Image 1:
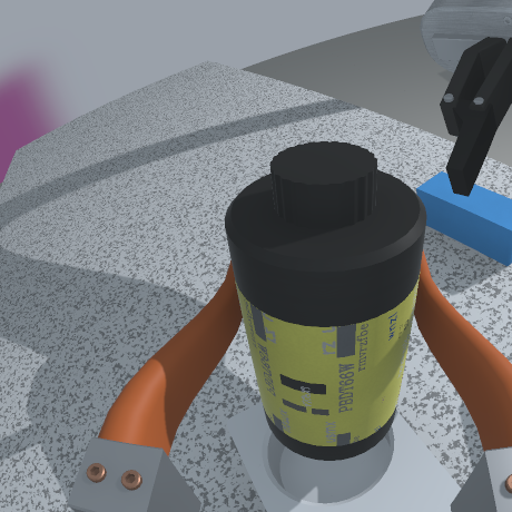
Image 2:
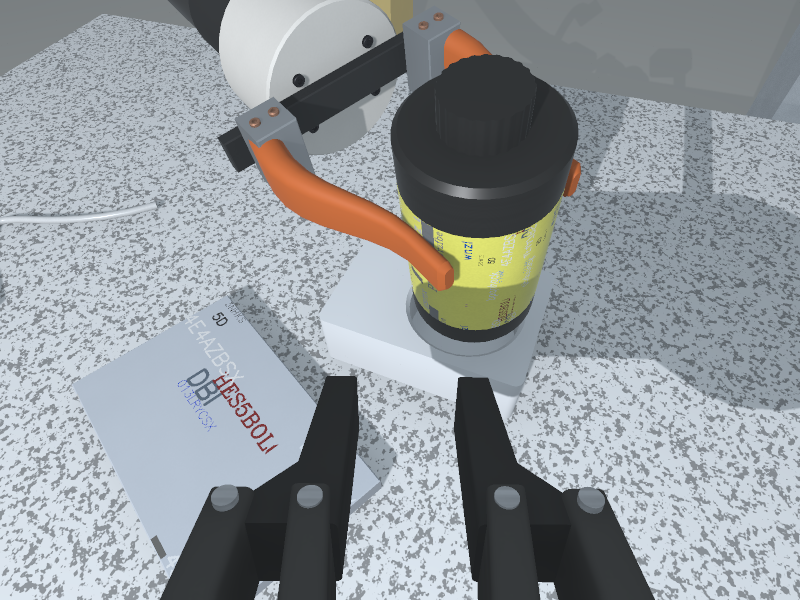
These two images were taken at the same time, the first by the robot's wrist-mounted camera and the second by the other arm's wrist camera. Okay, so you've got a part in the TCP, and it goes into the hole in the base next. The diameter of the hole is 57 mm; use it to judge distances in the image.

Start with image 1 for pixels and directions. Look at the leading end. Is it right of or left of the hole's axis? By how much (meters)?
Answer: 0.0076 m right
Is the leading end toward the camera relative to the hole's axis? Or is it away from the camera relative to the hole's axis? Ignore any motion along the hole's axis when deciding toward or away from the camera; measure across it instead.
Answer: Away
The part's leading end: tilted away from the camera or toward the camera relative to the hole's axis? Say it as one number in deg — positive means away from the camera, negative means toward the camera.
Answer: -1
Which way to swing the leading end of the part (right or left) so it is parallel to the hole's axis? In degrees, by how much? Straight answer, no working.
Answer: 10° right
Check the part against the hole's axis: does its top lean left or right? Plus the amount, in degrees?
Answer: 10° right
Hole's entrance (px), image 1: (326, 443)
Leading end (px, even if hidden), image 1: (330, 405)
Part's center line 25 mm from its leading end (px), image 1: (329, 369)
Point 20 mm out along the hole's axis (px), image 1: (318, 425)
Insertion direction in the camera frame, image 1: [0.21, 0.77, 0.60]
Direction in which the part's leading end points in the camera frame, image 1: [0.05, 0.83, 0.56]
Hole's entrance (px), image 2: (465, 305)
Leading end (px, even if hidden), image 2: (472, 290)
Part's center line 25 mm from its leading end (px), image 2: (474, 259)
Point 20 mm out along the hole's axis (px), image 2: (469, 279)
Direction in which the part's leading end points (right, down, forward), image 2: [0.08, 0.48, 0.87]
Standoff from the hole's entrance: 0.0234 m
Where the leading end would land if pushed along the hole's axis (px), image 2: (467, 320)
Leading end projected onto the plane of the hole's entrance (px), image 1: (338, 428)
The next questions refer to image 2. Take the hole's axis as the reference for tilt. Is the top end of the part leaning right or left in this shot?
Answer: Left.
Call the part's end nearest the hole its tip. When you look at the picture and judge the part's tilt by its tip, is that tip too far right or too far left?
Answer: The tip is too far right.
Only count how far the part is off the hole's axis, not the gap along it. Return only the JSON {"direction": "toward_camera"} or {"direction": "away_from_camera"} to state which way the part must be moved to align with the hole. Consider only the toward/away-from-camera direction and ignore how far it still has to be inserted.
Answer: {"direction": "away_from_camera"}
